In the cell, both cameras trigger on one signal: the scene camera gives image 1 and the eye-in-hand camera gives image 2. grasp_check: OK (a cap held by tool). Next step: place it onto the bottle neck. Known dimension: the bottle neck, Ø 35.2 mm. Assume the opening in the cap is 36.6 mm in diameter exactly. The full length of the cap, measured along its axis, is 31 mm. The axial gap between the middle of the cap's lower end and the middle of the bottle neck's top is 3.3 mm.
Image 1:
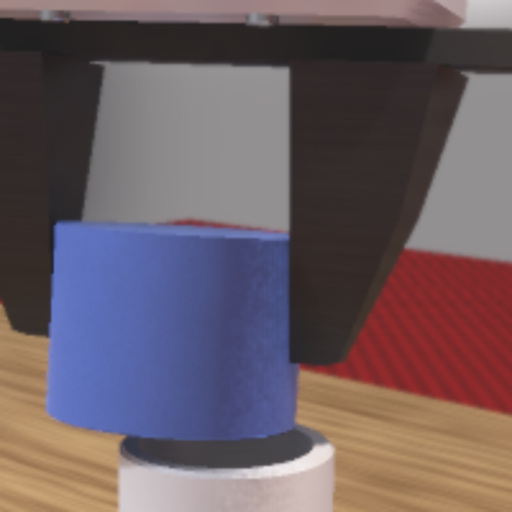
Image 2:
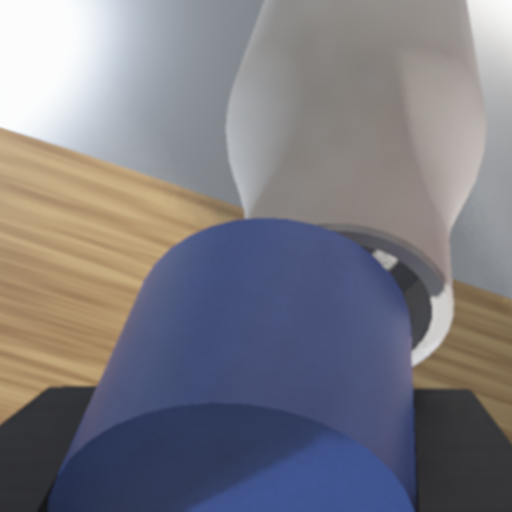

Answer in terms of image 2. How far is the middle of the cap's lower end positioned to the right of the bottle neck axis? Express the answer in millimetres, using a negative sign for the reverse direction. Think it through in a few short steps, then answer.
Leading end at (273, 330), bottle neck at (339, 312)
Gap along the axis ≈ 3.3 mm
Pushed straight on, it lands at (277, 311)
Its miss has a component of 61.6 px left
Scale that way ≈ 6.5 px/mm
Offset = 61.6 / 6.5 = 9.5 mm
Answer: -9.5
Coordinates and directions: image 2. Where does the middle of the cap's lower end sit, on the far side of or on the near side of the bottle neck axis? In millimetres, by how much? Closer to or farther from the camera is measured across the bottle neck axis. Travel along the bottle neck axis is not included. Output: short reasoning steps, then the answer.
Image 2: leading end at (273, 330), bottle neck at (339, 312)
Image 1: leading end at (170, 417), bottle neck at (226, 442)
Let g be the gap along the axis, d the offset away from image 2's camera, and s the offset to the right in image 2
s ≈ -9.5 mm
In image 2 it looks 3.3 mm out along the axis: 0.76 g + 0.65 d + 0.03 s = 3.3
In image 1 it looks 4.0 mm out along the axis: 0.96 g - 0.25 d - 0.13 s = 4.0
Solving: g = 3.3 mm, d = 1.6 mm
Answer: far side, 1.6 mm
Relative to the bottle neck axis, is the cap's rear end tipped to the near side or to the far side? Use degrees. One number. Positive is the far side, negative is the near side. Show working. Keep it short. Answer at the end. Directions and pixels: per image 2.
If it were straight, the cap would be seen about 51° from end-on
It's seen about 45° from end-on
Its rear end leans 51 - 45 = 6° to the near side, so its leading end points to the far side
Answer: -6
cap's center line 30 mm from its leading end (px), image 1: (181, 235)
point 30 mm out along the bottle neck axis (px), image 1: (227, 261)
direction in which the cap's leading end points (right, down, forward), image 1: [-0.06, 1.00, 0.07]
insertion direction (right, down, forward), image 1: [0.00, 0.98, 0.17]
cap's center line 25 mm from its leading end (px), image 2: (243, 487)
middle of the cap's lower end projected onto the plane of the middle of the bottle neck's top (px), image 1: (170, 436)
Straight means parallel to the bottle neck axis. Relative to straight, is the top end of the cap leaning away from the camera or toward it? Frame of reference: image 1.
It leans 6 degrees away from the camera.
